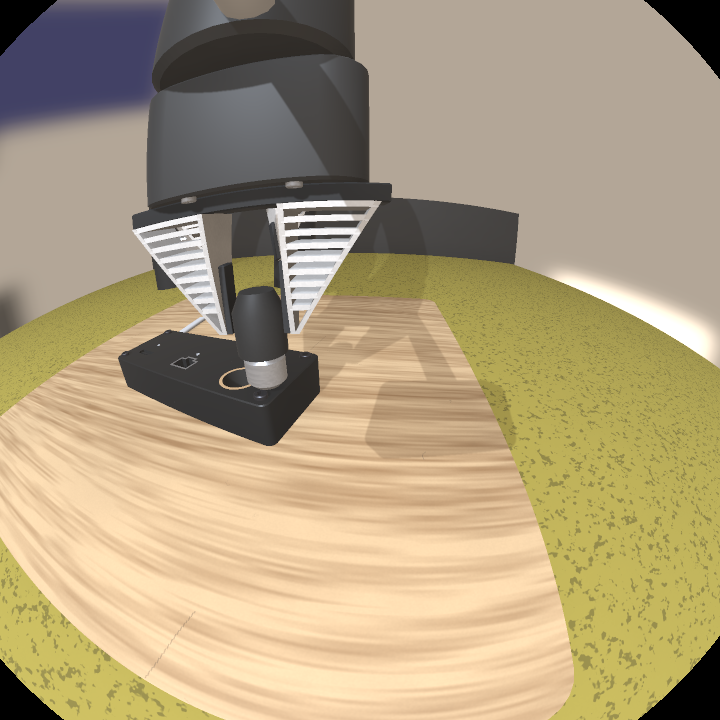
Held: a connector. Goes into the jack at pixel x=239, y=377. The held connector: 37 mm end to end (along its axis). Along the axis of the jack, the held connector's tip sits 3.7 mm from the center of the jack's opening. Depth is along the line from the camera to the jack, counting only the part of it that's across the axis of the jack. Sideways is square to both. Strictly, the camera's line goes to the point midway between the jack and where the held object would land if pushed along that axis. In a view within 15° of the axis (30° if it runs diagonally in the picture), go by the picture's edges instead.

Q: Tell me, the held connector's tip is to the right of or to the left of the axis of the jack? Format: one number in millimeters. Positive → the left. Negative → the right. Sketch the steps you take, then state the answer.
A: Leading end at (268, 382), jack at (239, 377)
Gap along the axis ≈ 3.7 mm
Pushed straight in, it lands at (269, 390)
Its miss has a component of 26.8 px to the right
Scale that way ≈ 2.32 px/mm
Offset = 26.8 / 2.32 = 11.6 mm
Answer: -11.6
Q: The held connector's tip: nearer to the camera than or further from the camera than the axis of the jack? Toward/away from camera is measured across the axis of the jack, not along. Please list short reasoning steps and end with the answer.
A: Leading end at (268, 382), jack at (239, 377)
Gap along the axis ≈ 3.7 mm
Pushed straight in, it lands at (269, 390)
Its miss has a component of 17.3 px nearer to the camera
Scale that way ≈ 1.16 px/mm
Offset = 17.3 / 1.16 = 14.9 mm
Answer: Nearer
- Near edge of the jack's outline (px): (240, 387)
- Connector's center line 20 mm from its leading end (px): (261, 335)
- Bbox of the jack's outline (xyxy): [222, 369, 257, 387]
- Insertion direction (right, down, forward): [0.00, 0.90, 0.44]
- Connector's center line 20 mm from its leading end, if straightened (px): (261, 335)
